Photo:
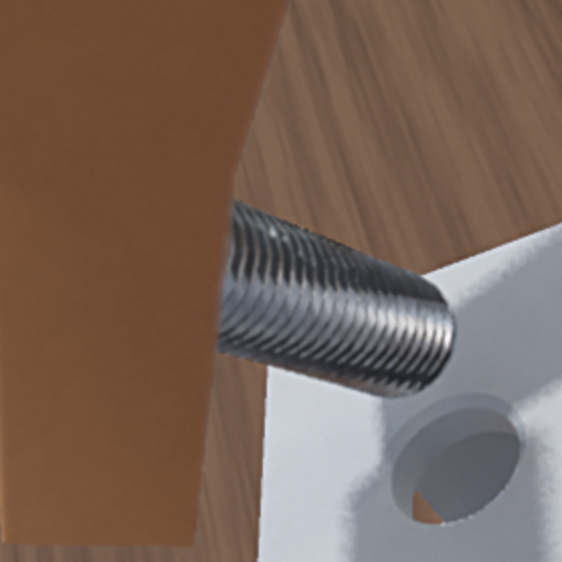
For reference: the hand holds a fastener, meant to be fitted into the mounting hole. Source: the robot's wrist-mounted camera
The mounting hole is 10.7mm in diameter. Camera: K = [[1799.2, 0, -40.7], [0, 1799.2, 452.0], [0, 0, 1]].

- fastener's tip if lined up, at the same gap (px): [410, 414]
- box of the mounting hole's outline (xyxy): [386, 401, 515, 518]
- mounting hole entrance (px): [449, 459]
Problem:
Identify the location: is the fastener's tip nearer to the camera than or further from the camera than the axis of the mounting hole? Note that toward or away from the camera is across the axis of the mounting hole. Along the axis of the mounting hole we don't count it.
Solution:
further
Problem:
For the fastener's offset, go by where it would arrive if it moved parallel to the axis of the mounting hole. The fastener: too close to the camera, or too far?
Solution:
Too far
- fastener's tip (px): [399, 337]
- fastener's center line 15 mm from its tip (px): [308, 305]
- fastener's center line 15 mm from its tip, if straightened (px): [299, 217]
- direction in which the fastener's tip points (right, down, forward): [0.62, 0.10, 0.78]
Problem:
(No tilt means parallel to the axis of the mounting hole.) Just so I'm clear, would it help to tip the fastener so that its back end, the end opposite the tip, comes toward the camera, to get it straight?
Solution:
No
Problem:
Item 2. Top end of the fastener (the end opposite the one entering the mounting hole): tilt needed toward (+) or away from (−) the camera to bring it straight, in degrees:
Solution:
-25°
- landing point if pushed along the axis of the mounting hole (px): [436, 382]
